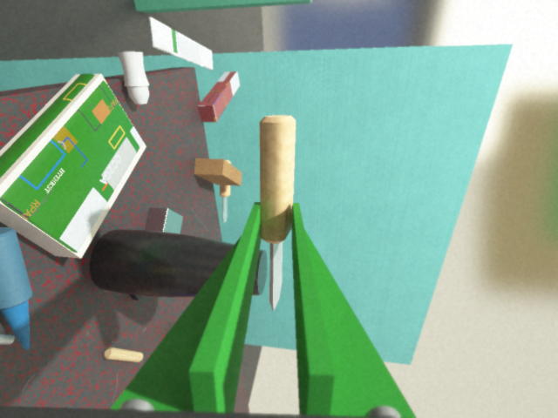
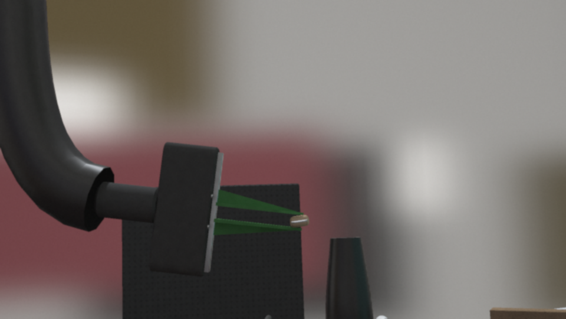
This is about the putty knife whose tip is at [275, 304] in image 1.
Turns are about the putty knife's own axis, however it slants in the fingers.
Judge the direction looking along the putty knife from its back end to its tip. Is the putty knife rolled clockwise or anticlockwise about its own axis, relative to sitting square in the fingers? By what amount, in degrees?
Clockwise, 14°

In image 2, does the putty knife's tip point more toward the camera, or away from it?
Toward
